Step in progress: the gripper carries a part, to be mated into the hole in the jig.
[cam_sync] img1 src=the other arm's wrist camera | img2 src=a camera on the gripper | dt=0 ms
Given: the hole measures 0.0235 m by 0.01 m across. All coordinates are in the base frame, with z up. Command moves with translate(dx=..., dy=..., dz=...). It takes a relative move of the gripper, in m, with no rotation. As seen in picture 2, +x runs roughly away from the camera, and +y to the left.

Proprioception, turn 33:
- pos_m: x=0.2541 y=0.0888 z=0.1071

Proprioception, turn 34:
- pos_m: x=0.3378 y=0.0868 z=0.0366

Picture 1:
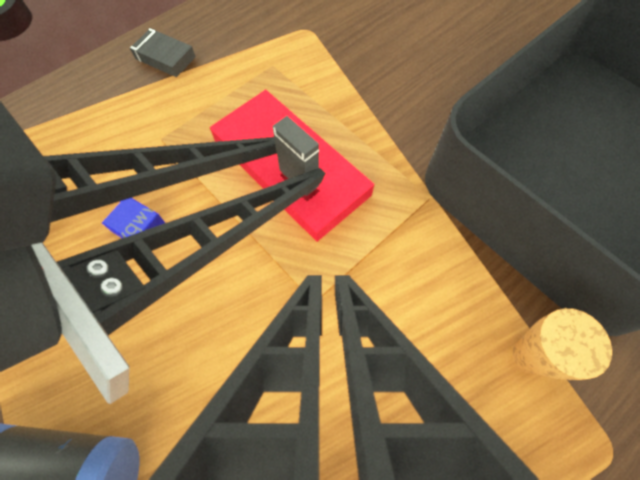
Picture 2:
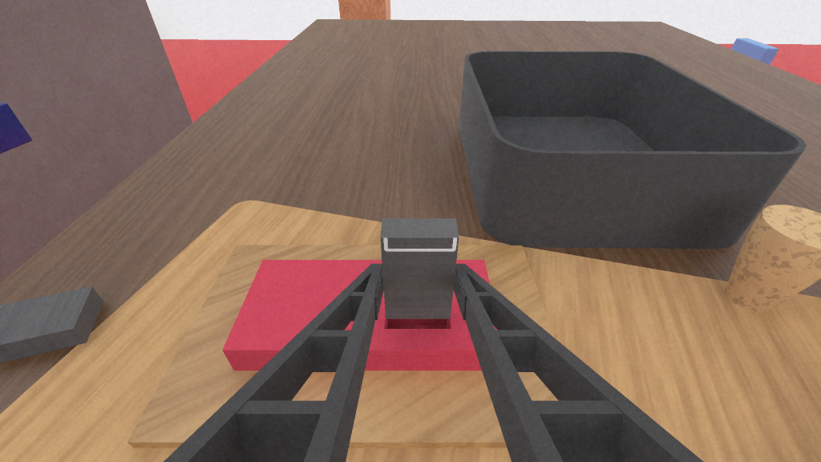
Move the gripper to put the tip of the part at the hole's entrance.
translate(dx=0.0000, dy=0.0000, dz=-0.0049)
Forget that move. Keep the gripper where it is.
translate(dx=0.0000, dy=0.0000, dz=0.0000)
